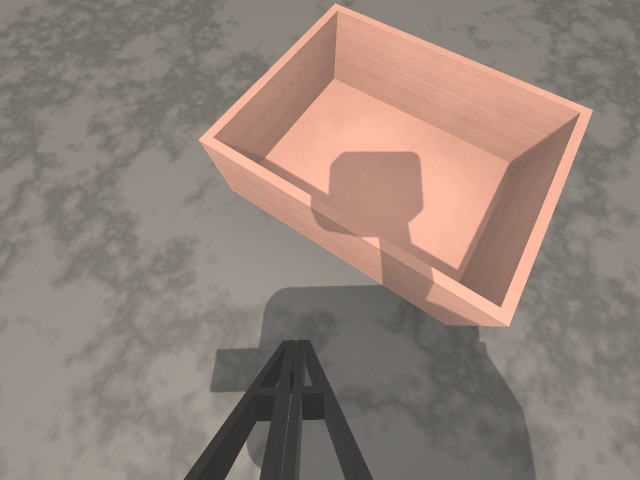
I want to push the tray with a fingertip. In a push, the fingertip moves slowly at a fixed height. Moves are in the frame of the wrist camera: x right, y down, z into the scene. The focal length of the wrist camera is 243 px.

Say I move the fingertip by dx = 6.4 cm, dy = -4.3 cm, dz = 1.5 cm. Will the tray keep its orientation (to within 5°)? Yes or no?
No
